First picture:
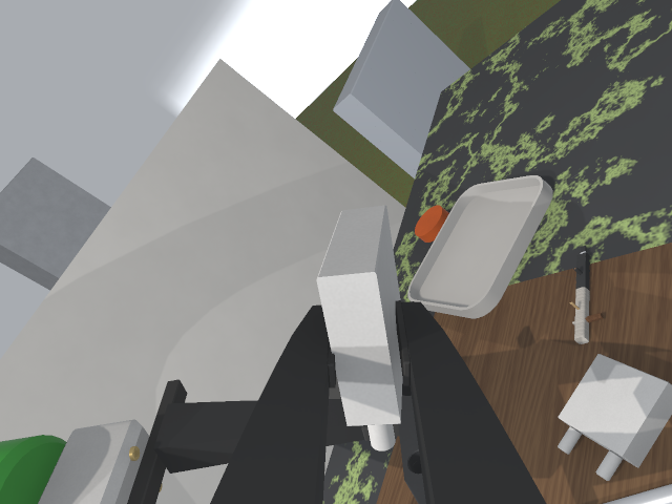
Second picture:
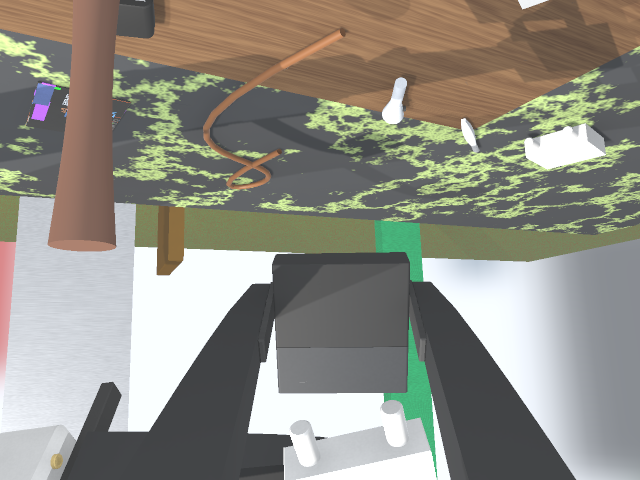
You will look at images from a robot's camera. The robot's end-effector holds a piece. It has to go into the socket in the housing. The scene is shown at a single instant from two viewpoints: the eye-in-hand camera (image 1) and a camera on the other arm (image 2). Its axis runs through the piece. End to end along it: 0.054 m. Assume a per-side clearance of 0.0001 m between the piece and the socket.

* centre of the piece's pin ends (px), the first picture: (386, 410)
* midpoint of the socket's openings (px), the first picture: (414, 421)
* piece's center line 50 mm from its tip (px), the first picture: (358, 251)
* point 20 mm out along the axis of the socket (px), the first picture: (391, 376)
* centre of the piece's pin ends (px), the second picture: (345, 417)
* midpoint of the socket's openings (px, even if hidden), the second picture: (342, 383)
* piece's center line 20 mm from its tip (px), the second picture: (358, 464)
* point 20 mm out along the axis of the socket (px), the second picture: (343, 443)
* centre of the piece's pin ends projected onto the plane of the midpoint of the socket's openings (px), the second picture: (344, 395)
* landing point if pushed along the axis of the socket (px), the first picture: (394, 424)

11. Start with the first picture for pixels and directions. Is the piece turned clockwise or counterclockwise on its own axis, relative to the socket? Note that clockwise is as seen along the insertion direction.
clockwise

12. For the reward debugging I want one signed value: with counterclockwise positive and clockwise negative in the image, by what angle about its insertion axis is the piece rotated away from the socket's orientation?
-5°

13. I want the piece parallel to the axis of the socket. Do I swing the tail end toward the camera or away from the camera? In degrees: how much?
toward, 7 degrees

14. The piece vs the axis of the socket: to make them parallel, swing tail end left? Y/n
yes

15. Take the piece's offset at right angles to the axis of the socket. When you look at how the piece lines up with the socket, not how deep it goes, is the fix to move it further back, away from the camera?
No

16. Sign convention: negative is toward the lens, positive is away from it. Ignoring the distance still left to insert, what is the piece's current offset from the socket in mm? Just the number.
2

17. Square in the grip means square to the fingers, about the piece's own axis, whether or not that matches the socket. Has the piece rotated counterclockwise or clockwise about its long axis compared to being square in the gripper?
clockwise

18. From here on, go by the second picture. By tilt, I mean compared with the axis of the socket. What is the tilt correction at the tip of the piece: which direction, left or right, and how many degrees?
Right, 11°

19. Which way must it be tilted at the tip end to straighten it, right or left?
right
